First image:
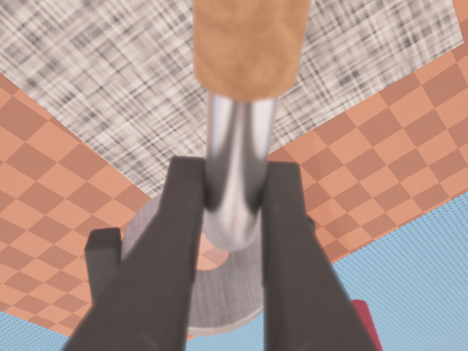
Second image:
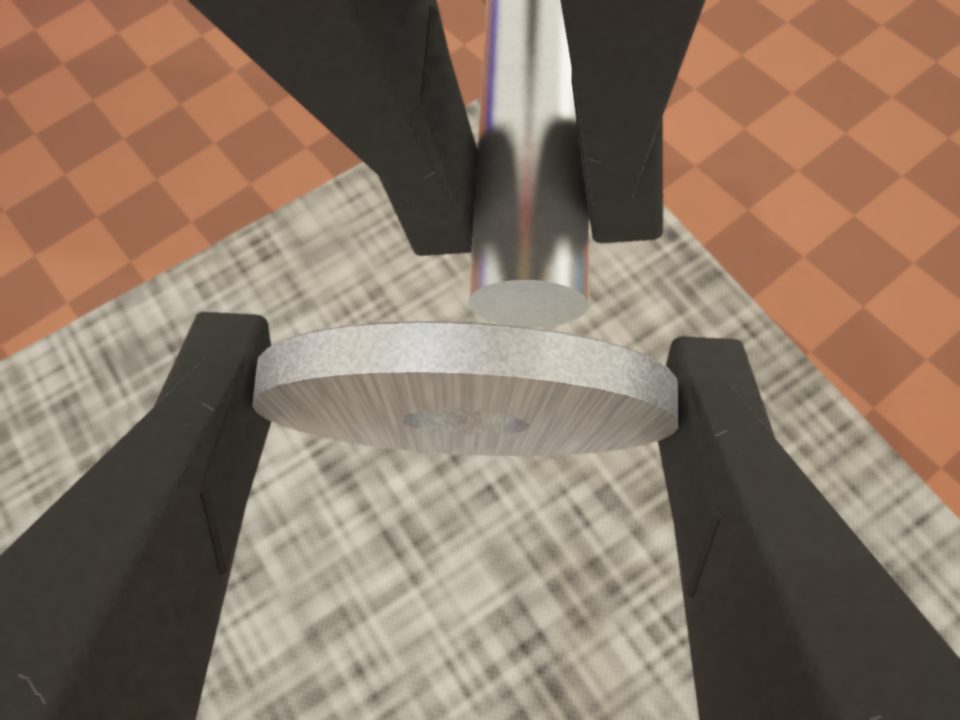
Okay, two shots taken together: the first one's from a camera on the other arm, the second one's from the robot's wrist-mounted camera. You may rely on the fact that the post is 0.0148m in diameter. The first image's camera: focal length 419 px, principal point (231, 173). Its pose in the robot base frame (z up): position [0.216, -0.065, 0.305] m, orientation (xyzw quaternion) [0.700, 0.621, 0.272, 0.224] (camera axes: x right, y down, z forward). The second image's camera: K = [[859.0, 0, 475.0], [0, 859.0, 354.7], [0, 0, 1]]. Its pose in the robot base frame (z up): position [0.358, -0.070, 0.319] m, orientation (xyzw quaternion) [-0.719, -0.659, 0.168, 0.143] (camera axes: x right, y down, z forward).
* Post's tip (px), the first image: (230, 229)
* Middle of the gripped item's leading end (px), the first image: (204, 246)
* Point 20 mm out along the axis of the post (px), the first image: (226, 266)
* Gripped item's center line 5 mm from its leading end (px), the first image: (204, 254)
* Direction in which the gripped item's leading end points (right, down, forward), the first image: [0.07, -0.64, -0.77]
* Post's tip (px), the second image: (528, 305)
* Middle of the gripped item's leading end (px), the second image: (467, 382)
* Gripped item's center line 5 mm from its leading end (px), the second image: (465, 423)
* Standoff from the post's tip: 10 mm
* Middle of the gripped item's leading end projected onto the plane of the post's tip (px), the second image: (471, 307)
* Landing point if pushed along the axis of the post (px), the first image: (205, 226)
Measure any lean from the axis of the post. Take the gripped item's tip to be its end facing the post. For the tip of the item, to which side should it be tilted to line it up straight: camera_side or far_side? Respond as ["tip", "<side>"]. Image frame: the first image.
["tip", "far_side"]
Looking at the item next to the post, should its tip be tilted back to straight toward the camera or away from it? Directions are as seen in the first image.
Its tip should be tilted back away from the camera.
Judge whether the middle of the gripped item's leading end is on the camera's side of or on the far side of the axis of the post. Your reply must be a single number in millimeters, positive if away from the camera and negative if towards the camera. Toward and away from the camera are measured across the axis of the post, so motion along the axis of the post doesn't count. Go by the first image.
0
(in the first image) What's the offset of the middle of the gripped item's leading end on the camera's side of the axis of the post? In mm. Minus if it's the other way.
0
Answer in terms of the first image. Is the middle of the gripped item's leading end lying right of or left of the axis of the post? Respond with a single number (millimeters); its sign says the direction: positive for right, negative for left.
-7
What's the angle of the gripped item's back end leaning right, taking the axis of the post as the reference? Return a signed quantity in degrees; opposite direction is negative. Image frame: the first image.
-1
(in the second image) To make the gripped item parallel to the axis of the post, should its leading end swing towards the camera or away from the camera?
Away
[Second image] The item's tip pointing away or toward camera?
toward
